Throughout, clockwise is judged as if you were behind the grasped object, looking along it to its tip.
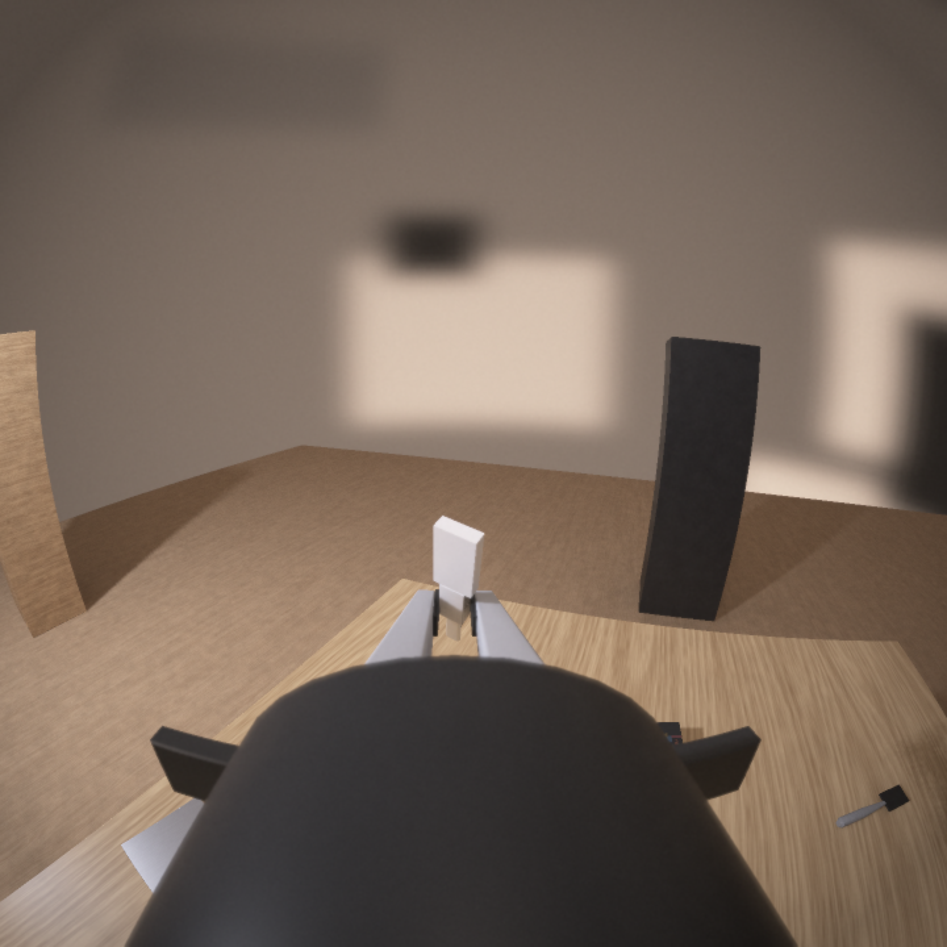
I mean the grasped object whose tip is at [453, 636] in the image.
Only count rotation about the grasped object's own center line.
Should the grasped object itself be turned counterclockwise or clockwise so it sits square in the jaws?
Counterclockwise
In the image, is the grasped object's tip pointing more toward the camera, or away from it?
Away
